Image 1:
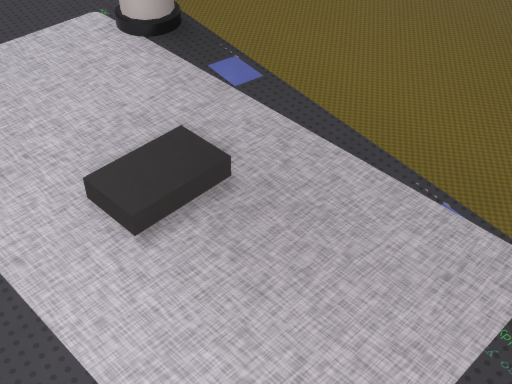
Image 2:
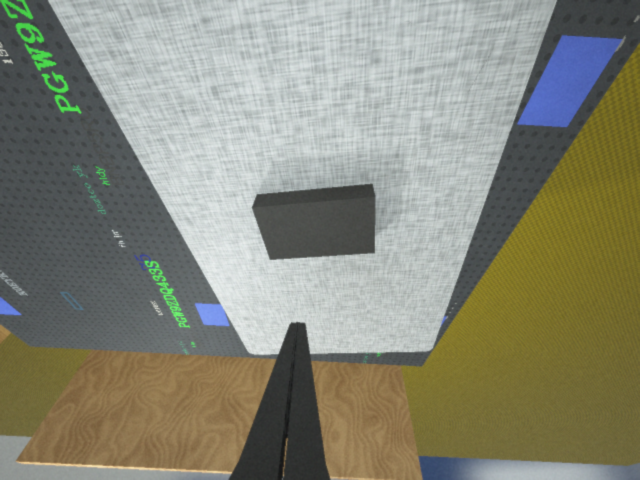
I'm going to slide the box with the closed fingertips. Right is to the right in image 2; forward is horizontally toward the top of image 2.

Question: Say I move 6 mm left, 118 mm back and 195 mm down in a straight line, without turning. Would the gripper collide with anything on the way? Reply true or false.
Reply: true
